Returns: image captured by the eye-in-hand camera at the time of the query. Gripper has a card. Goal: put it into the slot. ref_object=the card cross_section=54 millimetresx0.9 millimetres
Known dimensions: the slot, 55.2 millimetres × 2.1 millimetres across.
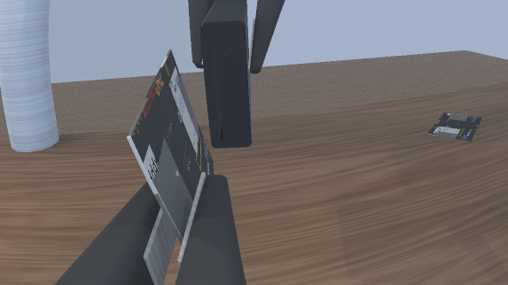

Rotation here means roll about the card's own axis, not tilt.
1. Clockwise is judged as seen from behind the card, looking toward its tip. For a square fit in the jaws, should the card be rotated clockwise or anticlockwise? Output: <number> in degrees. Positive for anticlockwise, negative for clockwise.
-16

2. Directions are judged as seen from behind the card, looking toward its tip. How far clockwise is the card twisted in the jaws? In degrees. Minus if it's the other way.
-16
